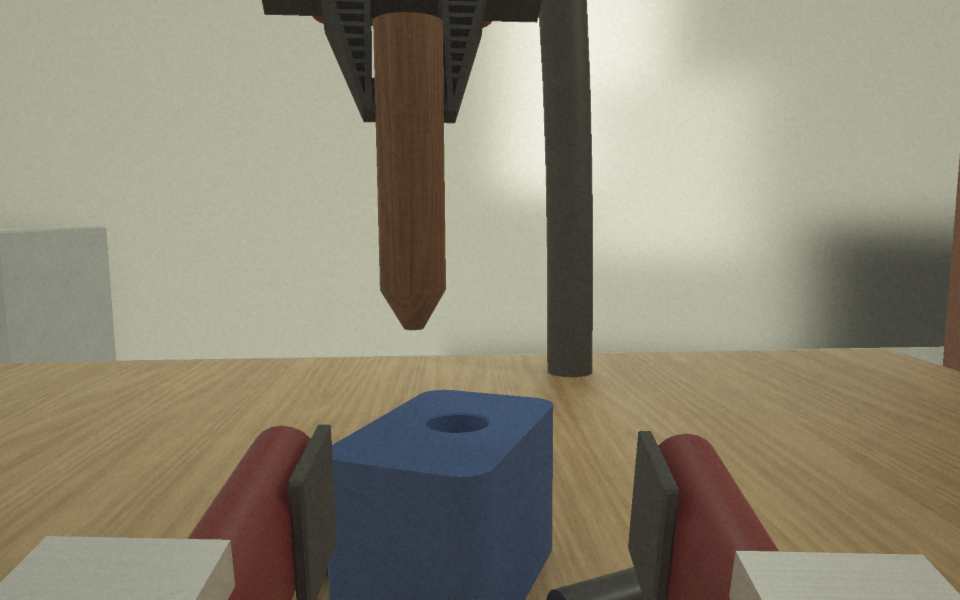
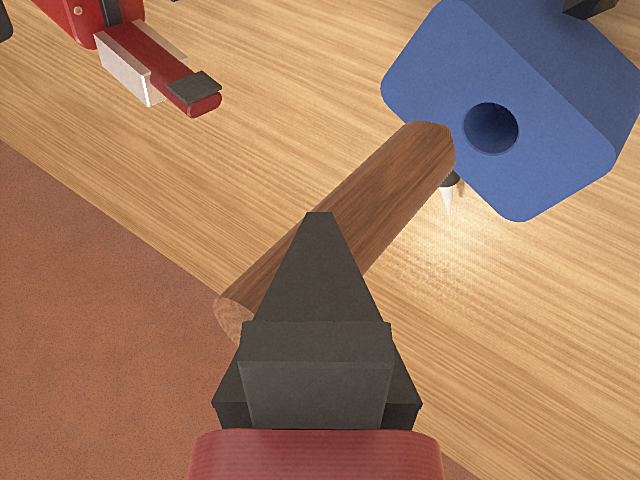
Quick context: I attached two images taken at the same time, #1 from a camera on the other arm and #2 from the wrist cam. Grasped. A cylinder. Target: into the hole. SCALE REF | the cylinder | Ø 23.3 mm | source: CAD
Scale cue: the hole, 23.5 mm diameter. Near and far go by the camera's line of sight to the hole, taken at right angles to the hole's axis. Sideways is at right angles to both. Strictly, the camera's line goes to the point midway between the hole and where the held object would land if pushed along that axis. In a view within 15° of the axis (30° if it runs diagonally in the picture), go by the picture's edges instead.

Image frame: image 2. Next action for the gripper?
Shift the cylinder 12.7 mm right and 11.6 mm farther from the camera. Then guide it straight in.
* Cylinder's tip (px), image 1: [413, 328]
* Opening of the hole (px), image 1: [457, 422]
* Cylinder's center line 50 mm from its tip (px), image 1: [411, 186]
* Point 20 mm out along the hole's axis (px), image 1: [456, 370]
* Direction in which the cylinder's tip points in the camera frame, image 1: [0.01, 0.99, 0.13]
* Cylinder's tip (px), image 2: [442, 133]
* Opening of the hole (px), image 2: [489, 129]
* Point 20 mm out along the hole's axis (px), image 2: [469, 152]
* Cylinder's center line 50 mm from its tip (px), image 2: [368, 209]
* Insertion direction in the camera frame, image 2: [0.59, -0.59, 0.56]
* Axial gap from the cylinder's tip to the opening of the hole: 37.2 mm
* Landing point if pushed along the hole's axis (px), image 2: [483, 90]
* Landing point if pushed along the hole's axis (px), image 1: [415, 430]
